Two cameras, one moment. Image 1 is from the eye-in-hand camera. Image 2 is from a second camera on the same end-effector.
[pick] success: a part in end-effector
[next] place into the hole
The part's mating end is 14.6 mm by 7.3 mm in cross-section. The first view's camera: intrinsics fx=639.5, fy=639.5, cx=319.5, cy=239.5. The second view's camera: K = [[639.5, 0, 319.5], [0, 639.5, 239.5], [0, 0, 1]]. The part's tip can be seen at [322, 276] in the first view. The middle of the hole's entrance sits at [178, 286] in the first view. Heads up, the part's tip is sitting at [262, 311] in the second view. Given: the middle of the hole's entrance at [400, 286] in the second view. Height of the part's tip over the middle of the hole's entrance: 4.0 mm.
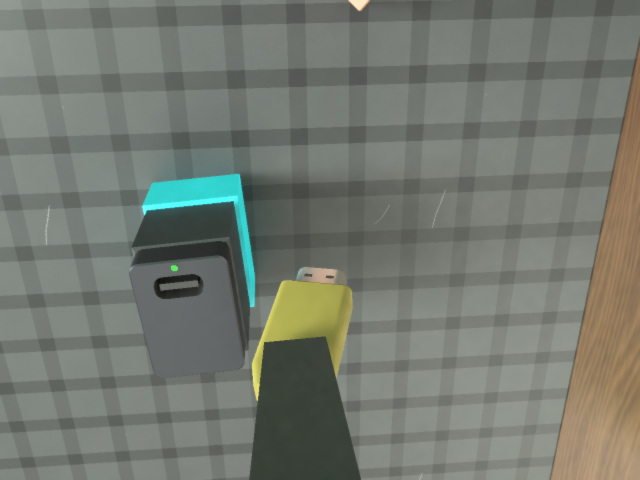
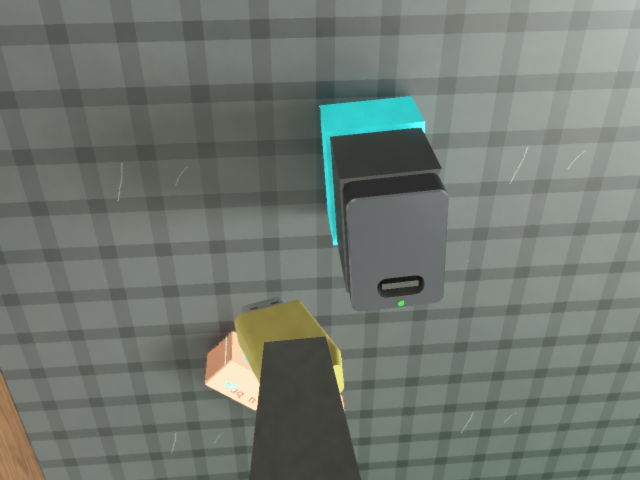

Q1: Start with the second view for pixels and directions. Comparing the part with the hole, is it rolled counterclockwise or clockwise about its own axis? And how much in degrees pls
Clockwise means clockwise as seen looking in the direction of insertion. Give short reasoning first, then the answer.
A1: Across its tip, its midline runs from [239, 317] to [285, 305]
Matched to the hole, that would run from [239, 317] to [285, 304]
So it's rolled about 1° clockwise
Final answer: 1° clockwise
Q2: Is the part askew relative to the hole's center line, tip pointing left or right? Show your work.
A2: Tip at [262, 311]
10 mm back along its center line: [272, 325]
If it were straight, that would be at [263, 333]
The difference has a component of 10.3 px right
At about 3.4 px/mm, that's 10.3 / 3.4 = 3.0 mm
Its back end leans asin(3.0 / 10) = 17° that way, so its tip points left
Final answer: left
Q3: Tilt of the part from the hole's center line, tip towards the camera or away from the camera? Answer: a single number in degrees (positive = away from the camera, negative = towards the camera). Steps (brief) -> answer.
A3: Tip at [262, 311]
10 mm back along its center line: [272, 325]
If it were straight, that would be at [263, 333]
The difference has a component of 4.9 px towards the camera
At about 2.54 px/mm, that's 4.9 / 2.54 = 1.9 mm
Its back end leans asin(1.9 / 10) = 11° that way, so its tip points away from the camera
Final answer: 11
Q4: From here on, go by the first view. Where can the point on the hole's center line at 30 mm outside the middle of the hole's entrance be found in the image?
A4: [164, 345]
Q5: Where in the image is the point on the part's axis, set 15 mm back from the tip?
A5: [311, 312]
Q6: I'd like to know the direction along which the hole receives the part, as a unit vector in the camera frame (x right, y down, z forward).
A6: [-0.08, -0.45, 0.89]
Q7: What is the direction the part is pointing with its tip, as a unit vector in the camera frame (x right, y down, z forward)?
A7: [0.20, -0.63, 0.75]
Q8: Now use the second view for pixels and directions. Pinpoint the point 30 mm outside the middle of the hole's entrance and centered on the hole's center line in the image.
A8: [421, 355]
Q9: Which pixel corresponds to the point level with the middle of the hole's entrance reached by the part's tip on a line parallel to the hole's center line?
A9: [262, 302]
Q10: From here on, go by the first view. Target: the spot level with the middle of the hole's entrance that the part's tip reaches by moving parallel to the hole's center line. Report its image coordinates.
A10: [321, 270]
